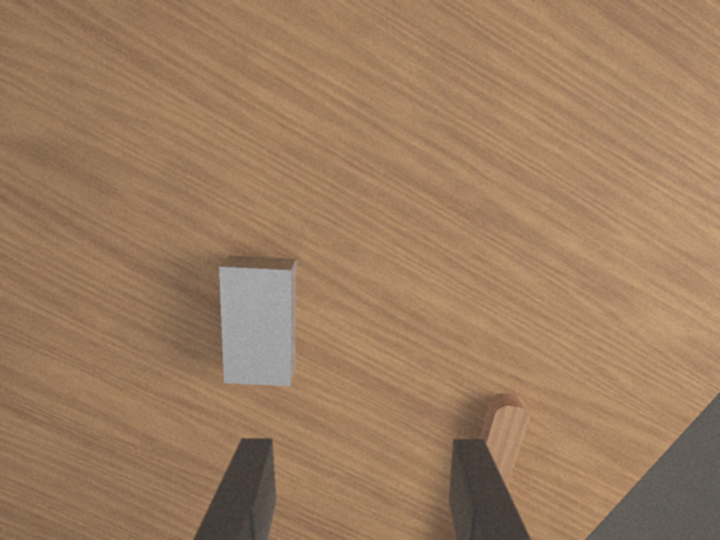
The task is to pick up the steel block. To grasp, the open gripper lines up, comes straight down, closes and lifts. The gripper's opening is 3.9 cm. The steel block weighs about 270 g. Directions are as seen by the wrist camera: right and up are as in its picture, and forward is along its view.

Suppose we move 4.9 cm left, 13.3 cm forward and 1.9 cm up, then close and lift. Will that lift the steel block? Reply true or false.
true

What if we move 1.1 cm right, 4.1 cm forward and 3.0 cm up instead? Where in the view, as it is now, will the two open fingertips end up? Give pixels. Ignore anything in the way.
[334, 316] and [462, 317]

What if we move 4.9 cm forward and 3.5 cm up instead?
[301, 299] and [423, 300]

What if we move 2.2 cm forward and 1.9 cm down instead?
[288, 509] and [435, 510]

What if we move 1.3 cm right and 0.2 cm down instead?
[333, 480] and [509, 481]

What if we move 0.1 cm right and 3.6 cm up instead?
[279, 309] and [455, 309]

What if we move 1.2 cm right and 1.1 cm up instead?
[329, 418] and [505, 419]
